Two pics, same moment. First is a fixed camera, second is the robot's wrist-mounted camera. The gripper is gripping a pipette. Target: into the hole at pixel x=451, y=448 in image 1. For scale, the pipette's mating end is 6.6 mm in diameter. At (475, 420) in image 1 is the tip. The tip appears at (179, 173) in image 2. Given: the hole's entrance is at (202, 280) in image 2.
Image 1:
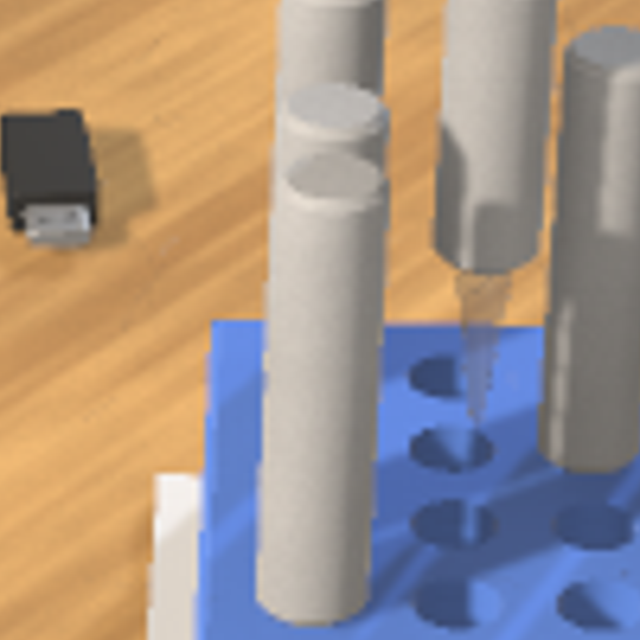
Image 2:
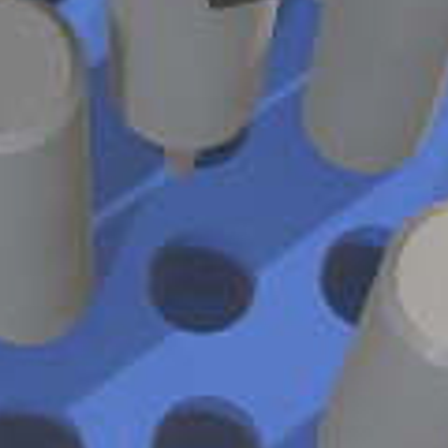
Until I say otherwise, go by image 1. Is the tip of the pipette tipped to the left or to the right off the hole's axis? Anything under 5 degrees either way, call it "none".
none
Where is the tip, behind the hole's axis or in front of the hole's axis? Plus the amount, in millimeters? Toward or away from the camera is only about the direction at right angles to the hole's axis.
in front, 7.0 mm
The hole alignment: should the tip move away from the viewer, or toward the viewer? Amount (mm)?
away, 7.0 mm
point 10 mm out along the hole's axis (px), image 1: (456, 371)
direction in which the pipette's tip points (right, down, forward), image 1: [-0.09, 0.92, 0.37]
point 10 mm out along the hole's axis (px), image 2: (206, 246)
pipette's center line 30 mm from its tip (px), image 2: (189, 37)
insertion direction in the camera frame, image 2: [-0.04, 0.31, 0.95]
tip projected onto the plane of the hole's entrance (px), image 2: (177, 203)
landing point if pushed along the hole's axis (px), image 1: (471, 484)
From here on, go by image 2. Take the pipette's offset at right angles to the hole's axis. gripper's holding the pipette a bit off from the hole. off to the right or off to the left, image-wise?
to the left
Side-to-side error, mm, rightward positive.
-2.8 mm
